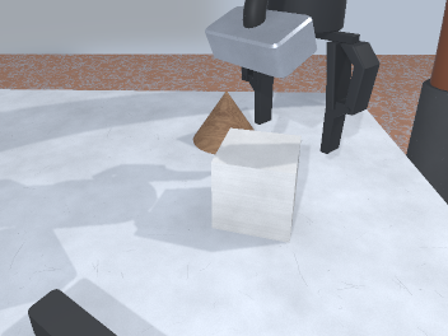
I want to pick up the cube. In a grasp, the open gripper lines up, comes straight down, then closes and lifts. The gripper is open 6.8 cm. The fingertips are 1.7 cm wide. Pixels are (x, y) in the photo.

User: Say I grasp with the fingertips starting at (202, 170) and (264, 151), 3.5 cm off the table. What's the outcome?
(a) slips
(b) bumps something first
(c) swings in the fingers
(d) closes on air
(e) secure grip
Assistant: a
